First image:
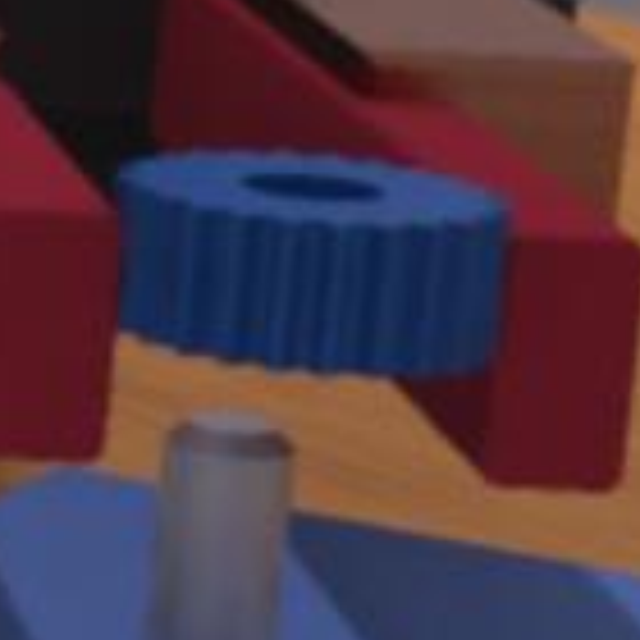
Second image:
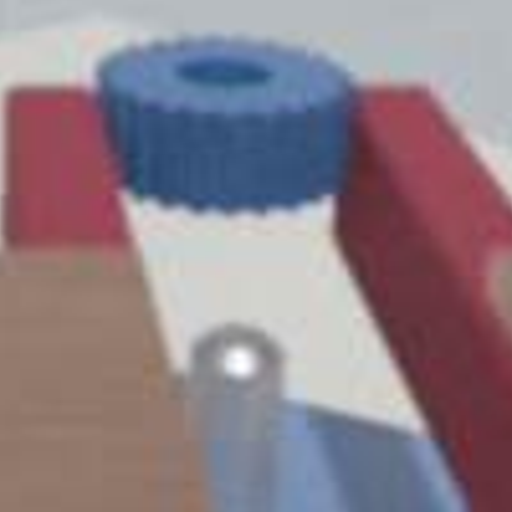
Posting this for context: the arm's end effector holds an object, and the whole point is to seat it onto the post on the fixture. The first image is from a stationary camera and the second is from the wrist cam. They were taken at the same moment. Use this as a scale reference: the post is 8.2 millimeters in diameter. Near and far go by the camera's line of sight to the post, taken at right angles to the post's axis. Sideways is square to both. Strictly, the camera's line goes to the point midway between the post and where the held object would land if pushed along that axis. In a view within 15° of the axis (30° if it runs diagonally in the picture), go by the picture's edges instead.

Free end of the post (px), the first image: [232, 422]
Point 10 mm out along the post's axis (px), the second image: [244, 228]
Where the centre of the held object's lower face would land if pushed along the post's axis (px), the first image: [280, 482]
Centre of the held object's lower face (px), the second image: [218, 169]
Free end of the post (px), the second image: [237, 337]

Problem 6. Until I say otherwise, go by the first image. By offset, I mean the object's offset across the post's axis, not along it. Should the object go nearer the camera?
No

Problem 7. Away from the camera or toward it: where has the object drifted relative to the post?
Toward it
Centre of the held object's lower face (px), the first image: [296, 333]
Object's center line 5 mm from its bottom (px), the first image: [304, 254]

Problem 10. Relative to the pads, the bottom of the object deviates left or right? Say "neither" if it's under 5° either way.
neither
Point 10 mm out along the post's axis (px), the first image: [247, 272]
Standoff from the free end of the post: 9.5 mm
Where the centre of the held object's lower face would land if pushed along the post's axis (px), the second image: [212, 266]
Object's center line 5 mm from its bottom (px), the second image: [220, 117]

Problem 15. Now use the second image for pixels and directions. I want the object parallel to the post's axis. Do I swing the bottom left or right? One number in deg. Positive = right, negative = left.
0
